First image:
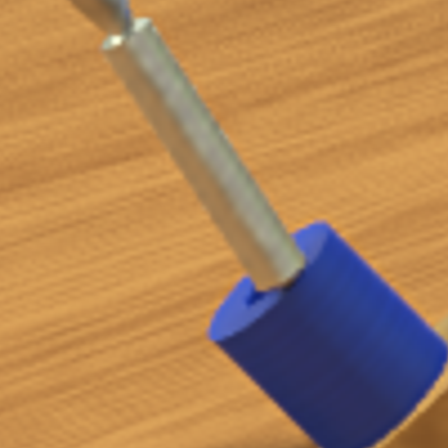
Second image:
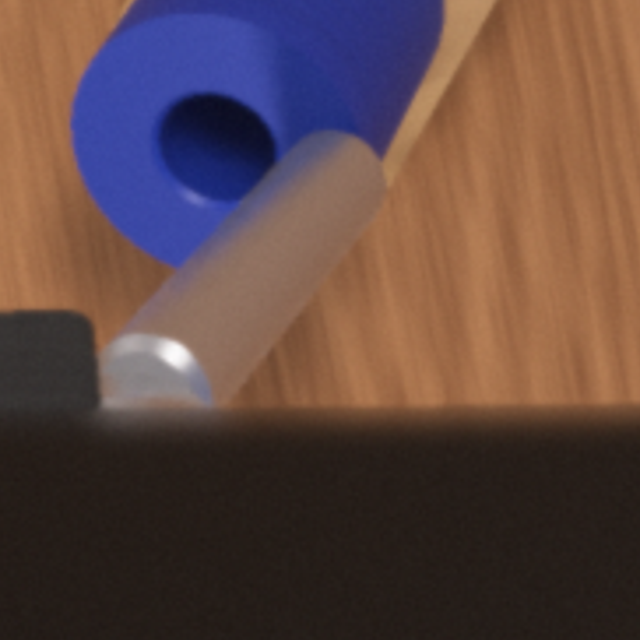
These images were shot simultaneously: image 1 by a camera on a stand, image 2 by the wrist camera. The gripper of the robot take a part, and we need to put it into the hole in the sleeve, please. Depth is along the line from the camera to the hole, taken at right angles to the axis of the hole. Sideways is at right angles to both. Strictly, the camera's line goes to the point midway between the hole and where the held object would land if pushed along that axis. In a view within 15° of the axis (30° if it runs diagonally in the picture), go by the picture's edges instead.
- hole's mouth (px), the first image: (268, 280)
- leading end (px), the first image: (285, 279)
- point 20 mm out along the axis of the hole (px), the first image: (173, 184)
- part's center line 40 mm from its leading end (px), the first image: (133, 47)
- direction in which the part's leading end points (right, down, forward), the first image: [0.51, 0.84, 0.17]
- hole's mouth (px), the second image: (215, 151)
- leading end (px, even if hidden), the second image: (336, 178)
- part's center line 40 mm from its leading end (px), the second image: (161, 381)
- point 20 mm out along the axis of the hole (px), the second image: (131, 291)
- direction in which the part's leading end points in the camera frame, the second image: [0.36, -0.38, 0.85]
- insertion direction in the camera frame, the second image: [0.34, -0.56, 0.76]
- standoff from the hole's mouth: 0.8 mm
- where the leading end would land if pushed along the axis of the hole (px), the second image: (339, 173)
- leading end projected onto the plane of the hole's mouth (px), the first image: (289, 283)
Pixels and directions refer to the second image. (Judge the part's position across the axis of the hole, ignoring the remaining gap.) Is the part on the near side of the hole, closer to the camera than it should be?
Yes
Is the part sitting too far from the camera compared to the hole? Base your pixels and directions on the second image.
No
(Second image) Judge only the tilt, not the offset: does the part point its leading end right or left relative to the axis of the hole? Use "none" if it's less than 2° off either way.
right
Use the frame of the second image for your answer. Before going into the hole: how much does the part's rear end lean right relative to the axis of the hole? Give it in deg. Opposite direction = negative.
-6
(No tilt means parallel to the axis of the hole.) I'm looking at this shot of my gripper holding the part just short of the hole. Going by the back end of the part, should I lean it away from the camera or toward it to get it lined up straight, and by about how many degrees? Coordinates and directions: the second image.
Away from the camera, 10°
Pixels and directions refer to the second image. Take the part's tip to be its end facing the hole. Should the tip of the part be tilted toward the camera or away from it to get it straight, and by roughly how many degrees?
Toward the camera, 10°
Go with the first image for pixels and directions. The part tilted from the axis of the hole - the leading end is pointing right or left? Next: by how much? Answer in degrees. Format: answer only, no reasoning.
left, 11°
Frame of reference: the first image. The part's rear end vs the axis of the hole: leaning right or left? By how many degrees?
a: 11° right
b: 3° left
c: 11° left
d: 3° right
a
